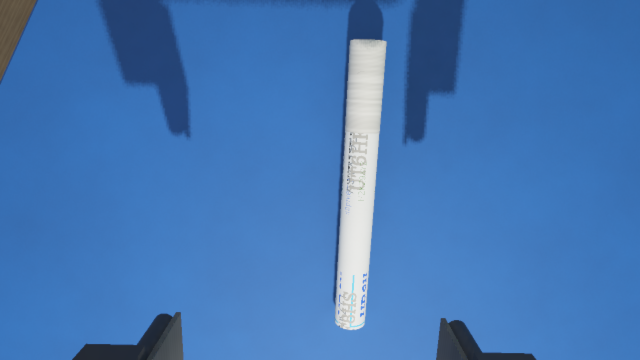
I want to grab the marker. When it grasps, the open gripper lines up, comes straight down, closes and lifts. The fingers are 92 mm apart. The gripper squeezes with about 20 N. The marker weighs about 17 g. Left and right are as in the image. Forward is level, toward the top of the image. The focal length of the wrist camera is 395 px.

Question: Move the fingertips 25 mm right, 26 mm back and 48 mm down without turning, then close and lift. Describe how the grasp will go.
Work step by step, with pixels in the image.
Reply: Open fingertips: [270, 324] and [456, 328]
Their height above the table: 21 mm
Way in: clear.
Between the pads: nothing. They close 4 mm short of it.
Answer: The fingers miss it, and close on air.

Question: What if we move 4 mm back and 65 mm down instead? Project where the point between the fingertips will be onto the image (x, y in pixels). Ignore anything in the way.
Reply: [312, 268]

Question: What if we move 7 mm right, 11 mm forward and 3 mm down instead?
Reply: [330, 309]

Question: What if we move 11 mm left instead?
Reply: [281, 341]

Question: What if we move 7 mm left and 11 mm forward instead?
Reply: [291, 315]

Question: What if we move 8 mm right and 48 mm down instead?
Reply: [328, 278]

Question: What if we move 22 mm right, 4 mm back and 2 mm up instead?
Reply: [370, 354]

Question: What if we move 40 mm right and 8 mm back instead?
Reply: [419, 359]
